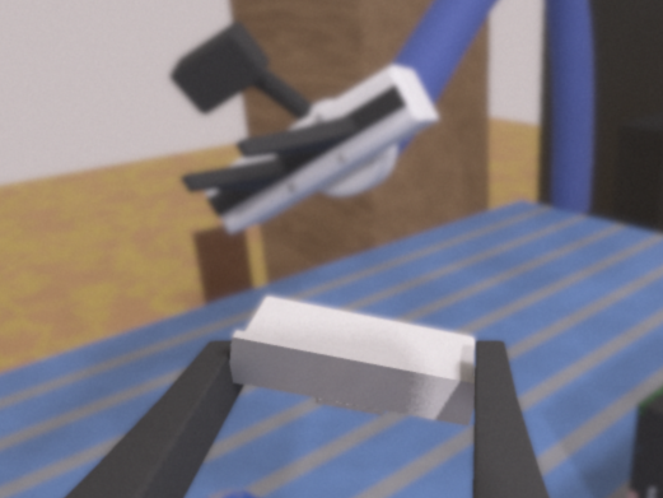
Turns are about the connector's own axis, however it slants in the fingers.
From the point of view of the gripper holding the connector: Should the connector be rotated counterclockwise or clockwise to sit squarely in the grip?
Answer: Counterclockwise

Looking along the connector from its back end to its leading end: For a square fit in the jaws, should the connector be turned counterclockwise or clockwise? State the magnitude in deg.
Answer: 13° counterclockwise

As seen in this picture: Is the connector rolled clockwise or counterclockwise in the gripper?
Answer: Clockwise

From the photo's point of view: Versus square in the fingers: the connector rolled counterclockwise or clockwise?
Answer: Clockwise
